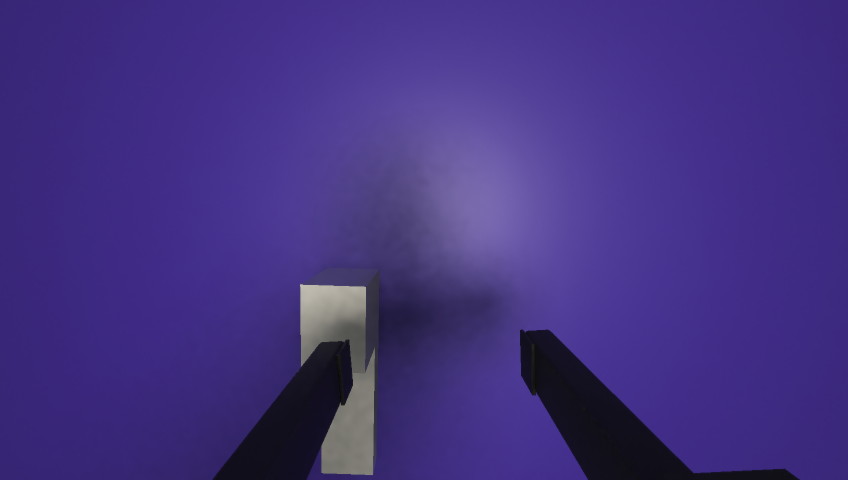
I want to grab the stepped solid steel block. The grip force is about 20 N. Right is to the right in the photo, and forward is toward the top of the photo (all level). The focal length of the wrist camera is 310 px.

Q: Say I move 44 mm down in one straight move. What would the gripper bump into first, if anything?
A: The stepped solid steel block

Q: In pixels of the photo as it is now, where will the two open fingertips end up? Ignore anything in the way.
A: (370, 323) and (496, 316)

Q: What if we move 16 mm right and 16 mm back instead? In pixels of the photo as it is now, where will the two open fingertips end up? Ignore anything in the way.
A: (389, 398) and (556, 389)

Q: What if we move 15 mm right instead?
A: (386, 363) and (555, 354)

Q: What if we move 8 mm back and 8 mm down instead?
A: (356, 370) and (514, 362)
